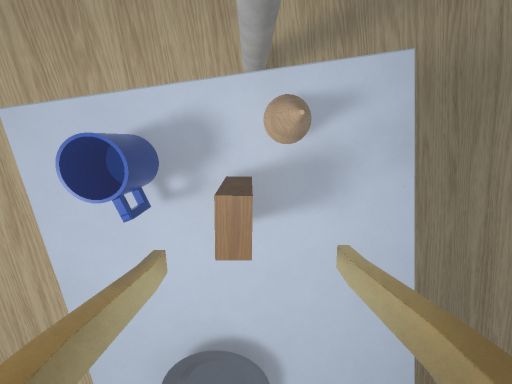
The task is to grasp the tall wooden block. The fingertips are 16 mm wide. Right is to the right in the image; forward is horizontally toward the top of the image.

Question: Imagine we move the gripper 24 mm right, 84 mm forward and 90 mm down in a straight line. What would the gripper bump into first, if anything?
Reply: Nothing
